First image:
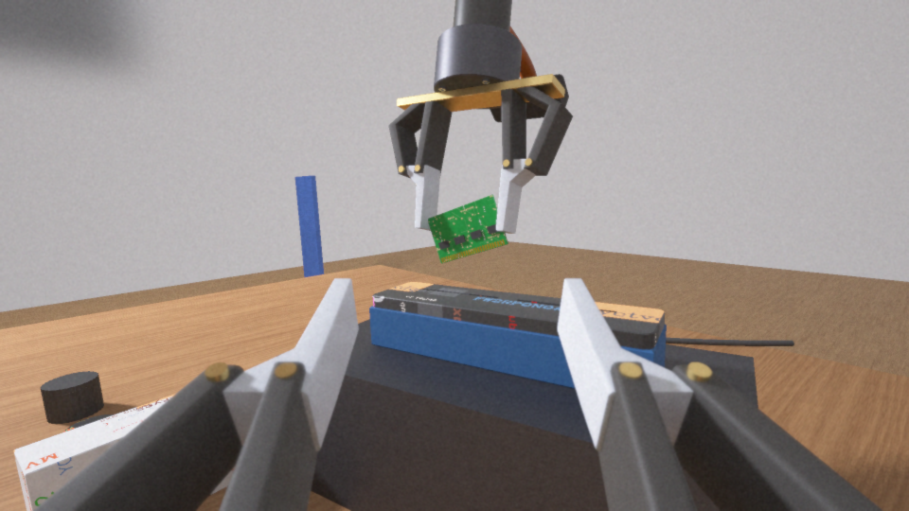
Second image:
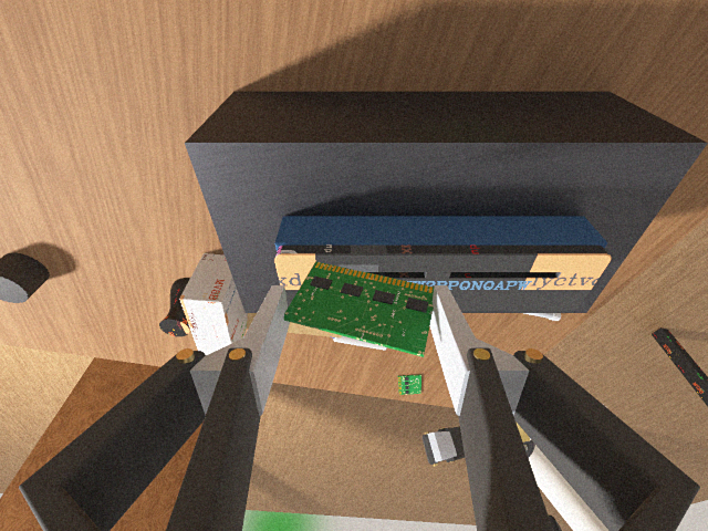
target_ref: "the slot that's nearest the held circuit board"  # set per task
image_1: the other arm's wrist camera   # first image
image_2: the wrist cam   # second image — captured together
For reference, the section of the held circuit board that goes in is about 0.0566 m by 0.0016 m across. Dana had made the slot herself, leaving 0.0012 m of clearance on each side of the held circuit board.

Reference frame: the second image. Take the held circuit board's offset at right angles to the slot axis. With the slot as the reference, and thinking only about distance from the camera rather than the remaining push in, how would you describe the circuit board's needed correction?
Further from the camera
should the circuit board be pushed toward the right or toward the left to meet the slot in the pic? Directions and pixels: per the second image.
toward the left
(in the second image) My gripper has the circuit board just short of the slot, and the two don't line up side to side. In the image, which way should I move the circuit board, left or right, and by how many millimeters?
Left, 1.3 mm
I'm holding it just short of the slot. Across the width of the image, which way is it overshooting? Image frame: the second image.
To the right.
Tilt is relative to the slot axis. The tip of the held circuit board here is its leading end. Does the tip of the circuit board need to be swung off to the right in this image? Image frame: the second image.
No.
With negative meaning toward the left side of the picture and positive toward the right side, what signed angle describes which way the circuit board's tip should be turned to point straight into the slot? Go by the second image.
-17°
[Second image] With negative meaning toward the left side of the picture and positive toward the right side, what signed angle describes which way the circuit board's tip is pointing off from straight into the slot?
+17°
